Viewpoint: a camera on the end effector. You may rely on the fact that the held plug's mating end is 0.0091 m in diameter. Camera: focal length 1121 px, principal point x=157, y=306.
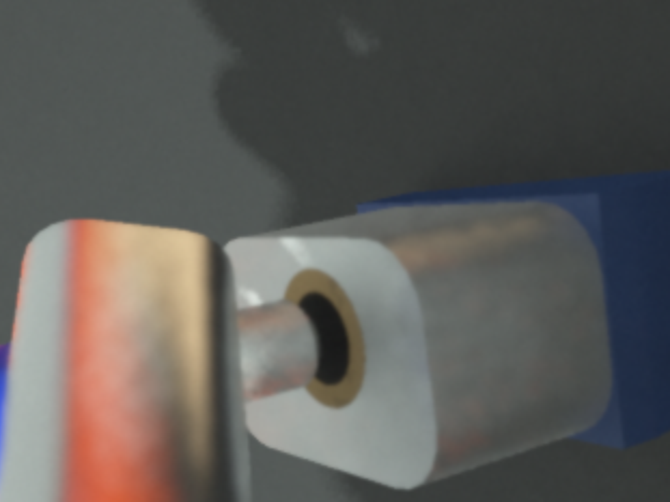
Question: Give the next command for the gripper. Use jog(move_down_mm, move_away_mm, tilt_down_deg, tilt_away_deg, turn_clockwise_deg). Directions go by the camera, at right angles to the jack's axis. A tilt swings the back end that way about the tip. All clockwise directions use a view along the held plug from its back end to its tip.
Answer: jog(0.3, 0.0, 0, 0, 0)
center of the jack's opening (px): x=321, y=338
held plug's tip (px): x=301, y=340
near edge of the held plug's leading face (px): x=318, y=336
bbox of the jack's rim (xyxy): [294, 291, 350, 385]
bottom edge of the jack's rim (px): x=333, y=385
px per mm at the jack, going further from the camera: 5.3
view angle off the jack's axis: 58°
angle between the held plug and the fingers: 64°
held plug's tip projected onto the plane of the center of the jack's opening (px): x=320, y=336
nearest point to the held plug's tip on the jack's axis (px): x=302, y=343
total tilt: 0°
